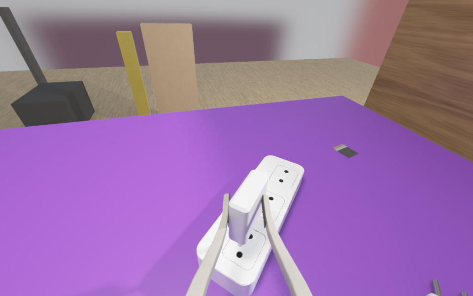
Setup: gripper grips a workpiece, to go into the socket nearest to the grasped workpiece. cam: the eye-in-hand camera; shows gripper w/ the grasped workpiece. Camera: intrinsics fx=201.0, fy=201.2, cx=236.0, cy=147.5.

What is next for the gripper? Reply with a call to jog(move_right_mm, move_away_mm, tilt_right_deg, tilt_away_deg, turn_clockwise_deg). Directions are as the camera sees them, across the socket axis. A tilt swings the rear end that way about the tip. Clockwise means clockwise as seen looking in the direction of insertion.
jog(0.2, 0.5, 0, 0, 2)
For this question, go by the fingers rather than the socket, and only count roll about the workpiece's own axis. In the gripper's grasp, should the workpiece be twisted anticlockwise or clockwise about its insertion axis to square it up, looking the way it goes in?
Anticlockwise
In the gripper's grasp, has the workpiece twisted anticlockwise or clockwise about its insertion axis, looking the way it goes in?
Clockwise
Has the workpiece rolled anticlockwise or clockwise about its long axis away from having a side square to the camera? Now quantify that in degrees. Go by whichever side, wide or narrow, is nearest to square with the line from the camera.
20° clockwise
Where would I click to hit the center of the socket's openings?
[244, 245]
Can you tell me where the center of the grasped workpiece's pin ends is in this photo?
[245, 234]
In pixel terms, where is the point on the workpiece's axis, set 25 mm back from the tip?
[247, 215]
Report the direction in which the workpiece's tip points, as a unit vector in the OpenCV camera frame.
[-0.03, 0.81, 0.58]
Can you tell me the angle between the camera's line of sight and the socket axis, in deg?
29
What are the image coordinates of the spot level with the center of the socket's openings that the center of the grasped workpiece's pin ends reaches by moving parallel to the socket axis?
[244, 245]
